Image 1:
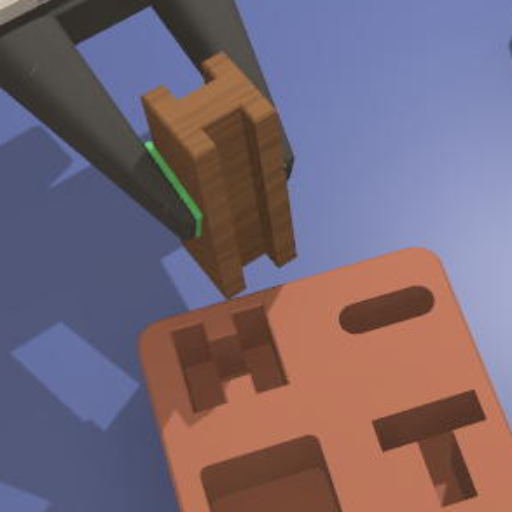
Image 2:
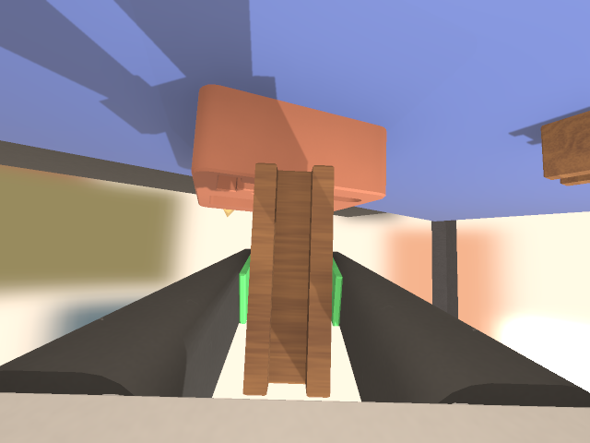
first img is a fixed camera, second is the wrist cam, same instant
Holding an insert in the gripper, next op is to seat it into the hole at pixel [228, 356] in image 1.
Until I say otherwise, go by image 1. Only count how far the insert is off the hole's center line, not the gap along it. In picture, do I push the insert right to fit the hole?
No
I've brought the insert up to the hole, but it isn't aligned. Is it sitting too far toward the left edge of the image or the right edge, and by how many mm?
The right edge, 12 mm
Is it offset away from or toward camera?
Away
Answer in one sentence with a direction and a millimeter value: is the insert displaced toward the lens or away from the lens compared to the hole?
It is displaced 38 mm away from the lens.
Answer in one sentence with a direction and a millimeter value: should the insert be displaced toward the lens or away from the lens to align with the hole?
It should be displaced 38 mm toward the lens.
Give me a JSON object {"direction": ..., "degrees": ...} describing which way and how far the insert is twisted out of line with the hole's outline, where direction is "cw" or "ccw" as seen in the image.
{"direction": "ccw", "degrees": 18.8}
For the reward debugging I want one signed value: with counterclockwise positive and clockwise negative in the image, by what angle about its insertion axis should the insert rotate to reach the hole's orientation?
-18.8°
